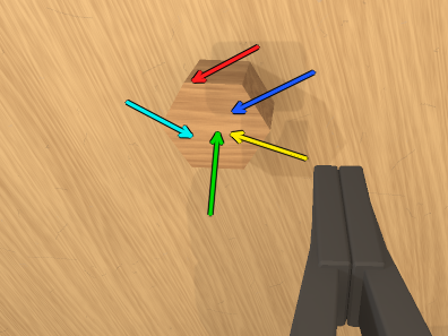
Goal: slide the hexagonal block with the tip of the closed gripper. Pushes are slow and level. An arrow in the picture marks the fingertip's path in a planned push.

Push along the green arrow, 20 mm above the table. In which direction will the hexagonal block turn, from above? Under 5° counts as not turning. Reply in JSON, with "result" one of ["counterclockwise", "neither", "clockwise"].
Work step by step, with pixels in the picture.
The push goes from [210, 214] to [217, 133].
In the picture, it goes mostly up.
The center of mass is at [221, 113].
The push's line passes through the center of mass.
Pushing up, through the center of mass, slides it with almost no turn.
Answer: {"result": "neither"}
